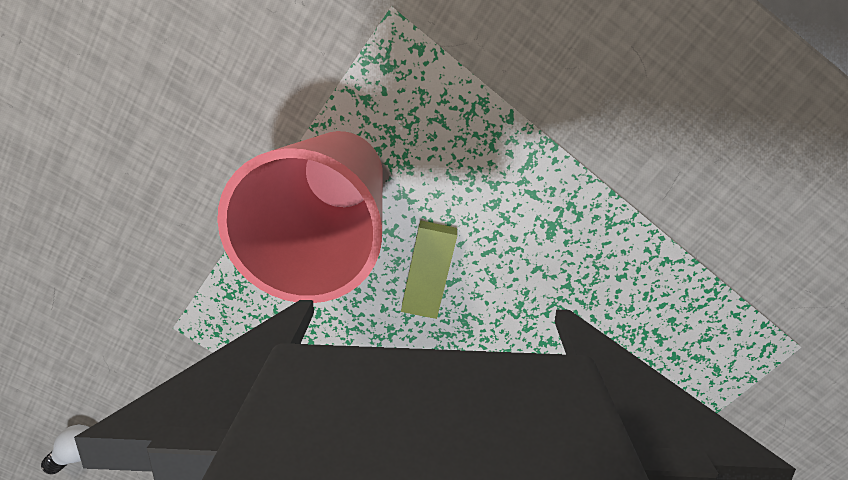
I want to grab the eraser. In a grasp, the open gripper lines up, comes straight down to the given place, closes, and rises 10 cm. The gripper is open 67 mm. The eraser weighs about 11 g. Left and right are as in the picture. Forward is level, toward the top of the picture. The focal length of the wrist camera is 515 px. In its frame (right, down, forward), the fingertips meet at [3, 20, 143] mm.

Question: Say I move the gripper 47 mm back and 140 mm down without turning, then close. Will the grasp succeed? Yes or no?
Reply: Yes

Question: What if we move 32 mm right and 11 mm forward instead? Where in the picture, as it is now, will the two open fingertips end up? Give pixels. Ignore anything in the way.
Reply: [429, 271] and [681, 280]

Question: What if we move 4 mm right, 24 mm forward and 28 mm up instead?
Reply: [291, 273] and [612, 285]

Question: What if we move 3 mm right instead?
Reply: [322, 306] and [564, 315]

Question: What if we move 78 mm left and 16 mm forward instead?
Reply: [24, 248] and [269, 257]

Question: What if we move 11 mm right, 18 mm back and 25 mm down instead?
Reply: [366, 315] and [567, 323]

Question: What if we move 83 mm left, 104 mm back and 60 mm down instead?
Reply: [185, 435] and [328, 441]
